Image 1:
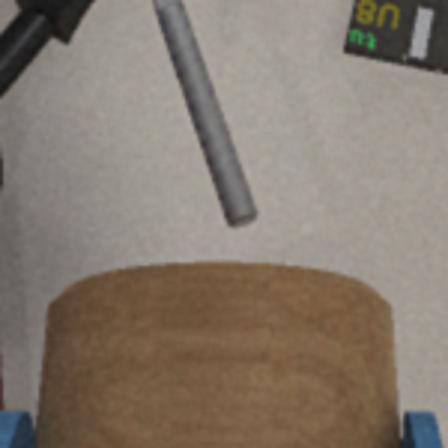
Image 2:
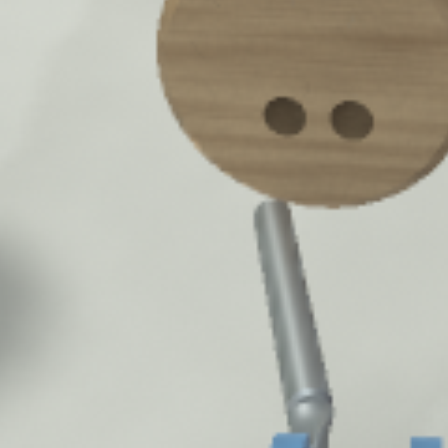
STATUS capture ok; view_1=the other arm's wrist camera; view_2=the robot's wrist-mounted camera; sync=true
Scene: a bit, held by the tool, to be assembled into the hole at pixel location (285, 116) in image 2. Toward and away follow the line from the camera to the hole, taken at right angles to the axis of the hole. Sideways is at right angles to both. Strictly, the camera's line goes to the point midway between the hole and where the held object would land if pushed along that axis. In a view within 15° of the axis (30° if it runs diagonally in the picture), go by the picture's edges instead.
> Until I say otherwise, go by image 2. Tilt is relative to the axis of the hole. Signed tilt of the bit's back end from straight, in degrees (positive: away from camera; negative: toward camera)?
-9°

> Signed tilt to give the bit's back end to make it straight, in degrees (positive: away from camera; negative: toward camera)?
+9°

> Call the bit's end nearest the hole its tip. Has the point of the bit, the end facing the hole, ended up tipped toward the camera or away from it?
Away from it

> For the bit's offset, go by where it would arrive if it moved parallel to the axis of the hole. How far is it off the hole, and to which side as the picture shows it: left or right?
2.5 mm to the right

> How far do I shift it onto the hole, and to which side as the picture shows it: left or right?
2.5 mm to the left

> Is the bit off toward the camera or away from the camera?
away from the camera

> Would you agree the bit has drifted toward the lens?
No

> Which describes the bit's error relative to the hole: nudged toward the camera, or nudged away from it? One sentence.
It's nudged away from the camera.

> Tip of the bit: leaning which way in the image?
Left
